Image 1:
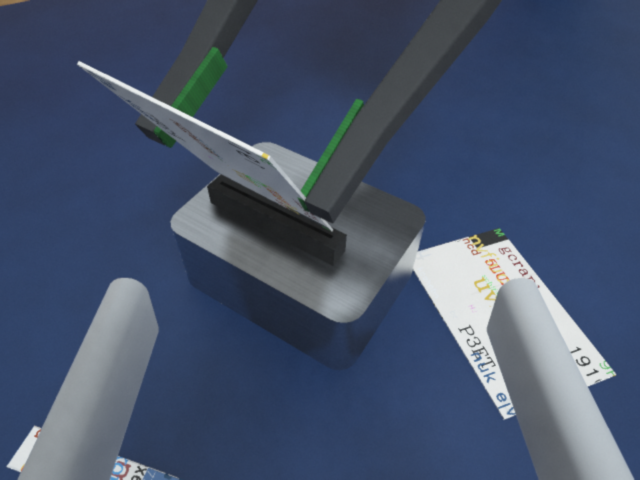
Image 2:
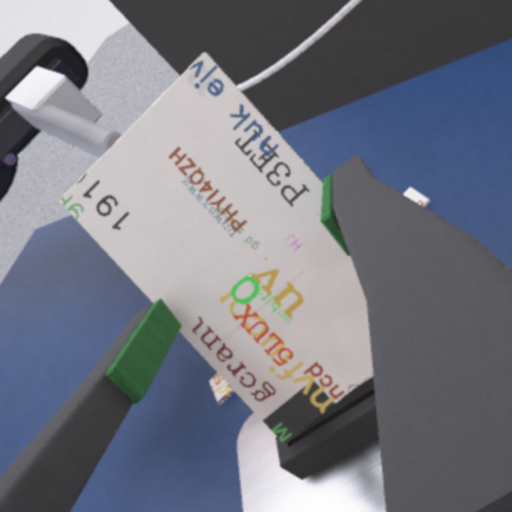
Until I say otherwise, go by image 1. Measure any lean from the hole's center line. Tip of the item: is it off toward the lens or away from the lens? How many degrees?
Away from the lens, 30°
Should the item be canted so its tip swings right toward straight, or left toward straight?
Left
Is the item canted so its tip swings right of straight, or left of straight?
Right
